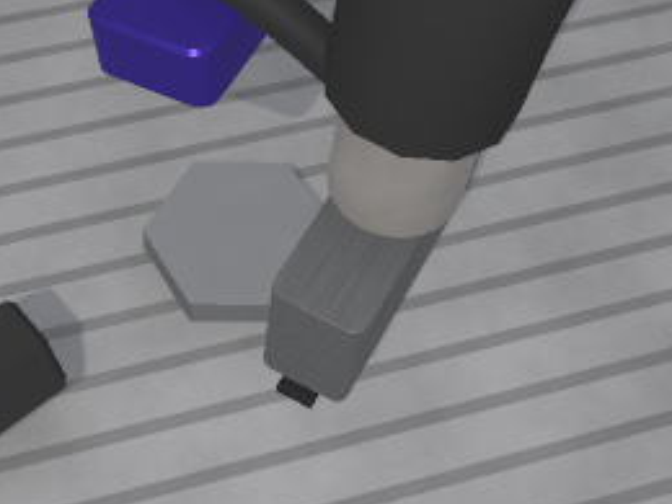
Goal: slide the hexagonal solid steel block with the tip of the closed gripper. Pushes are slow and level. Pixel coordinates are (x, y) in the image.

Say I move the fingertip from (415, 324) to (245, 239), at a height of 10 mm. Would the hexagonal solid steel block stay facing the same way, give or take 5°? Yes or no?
Yes
